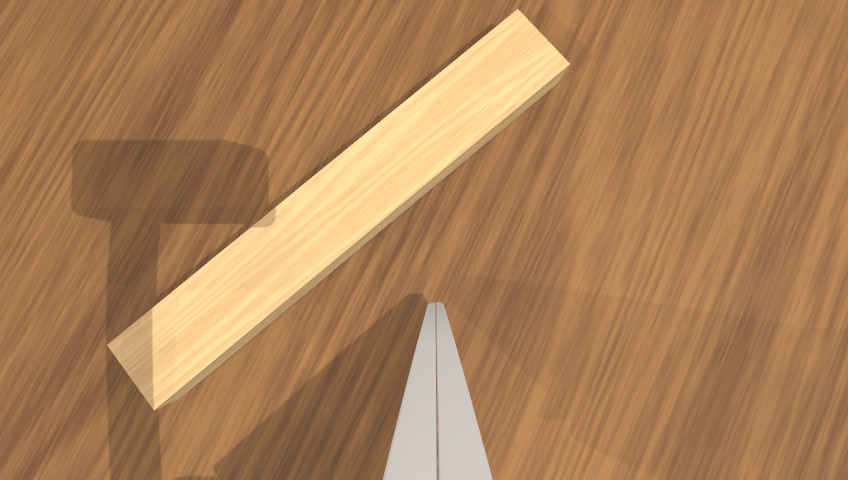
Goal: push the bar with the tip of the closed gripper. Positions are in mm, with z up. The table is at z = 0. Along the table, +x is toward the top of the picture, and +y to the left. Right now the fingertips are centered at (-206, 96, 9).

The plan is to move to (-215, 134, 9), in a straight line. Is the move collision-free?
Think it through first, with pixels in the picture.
Path of the gripper's tip: (435, 307) to (324, 335)
Height above the table: 9 mm to 9 mm
Nothing is in the way.
Answer: Yes.
